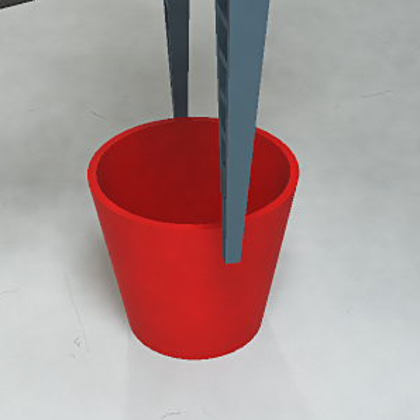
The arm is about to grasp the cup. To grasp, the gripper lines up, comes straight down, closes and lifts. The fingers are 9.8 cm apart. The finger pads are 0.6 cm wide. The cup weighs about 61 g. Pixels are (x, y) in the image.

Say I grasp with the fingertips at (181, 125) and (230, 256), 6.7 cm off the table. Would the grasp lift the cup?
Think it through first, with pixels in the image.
Way in: clear.
The fingers overlap it by 0.8 cm from their tips.
Width at the pads: 8.3 cm
Once gripped, the pads press on it about 5° from head-on.
Weight: about 61 g
Center of mass: (194, 251), 0.5 cm horizontally from the middle of where it's gripped
The pads can hold that.
Answer: Yes.
